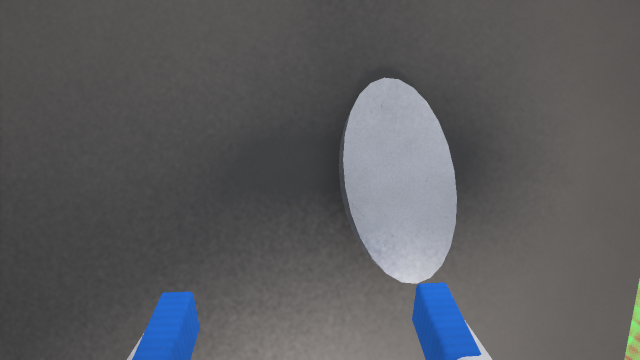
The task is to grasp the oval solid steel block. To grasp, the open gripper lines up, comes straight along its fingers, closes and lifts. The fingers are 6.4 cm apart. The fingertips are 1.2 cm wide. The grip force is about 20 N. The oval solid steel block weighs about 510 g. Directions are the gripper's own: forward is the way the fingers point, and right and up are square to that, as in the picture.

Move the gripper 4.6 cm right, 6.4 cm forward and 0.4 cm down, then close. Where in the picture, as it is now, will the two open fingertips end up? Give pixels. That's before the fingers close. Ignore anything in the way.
(336, 207) and (475, 204)

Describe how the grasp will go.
It's held firmly, and lifts cleanly.

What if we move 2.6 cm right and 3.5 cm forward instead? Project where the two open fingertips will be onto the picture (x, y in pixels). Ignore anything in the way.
(289, 238) and (457, 233)

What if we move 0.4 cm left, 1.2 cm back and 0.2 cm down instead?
(173, 349) and (411, 339)

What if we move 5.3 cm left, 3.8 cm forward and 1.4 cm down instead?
(87, 269) and (252, 264)

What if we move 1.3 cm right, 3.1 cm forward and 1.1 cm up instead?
(250, 220) and (429, 215)

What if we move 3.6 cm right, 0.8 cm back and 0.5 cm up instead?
(321, 311) and (550, 303)
